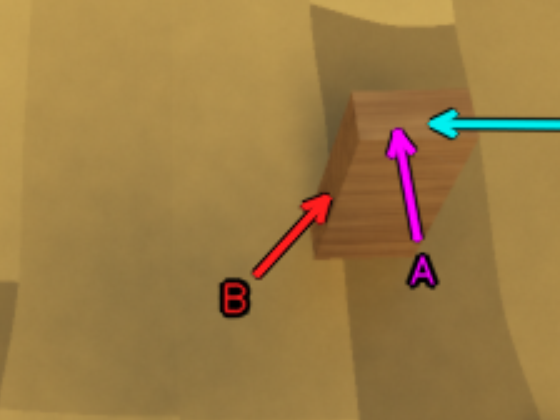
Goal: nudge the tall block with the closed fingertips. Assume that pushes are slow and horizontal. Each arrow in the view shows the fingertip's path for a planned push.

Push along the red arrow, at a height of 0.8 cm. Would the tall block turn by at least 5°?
Yes
